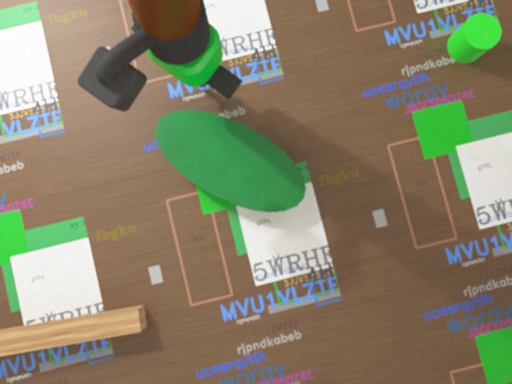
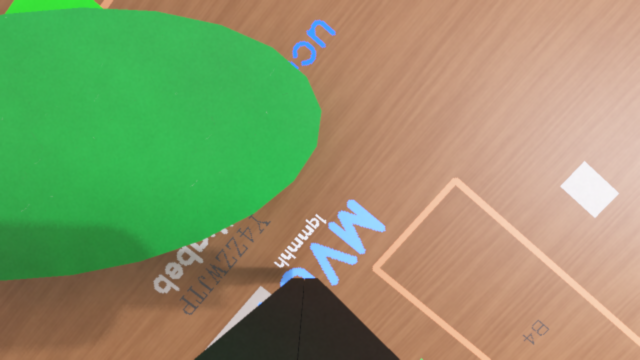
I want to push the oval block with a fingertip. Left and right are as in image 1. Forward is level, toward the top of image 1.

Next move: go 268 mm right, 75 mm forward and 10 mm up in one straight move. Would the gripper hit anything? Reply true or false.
false
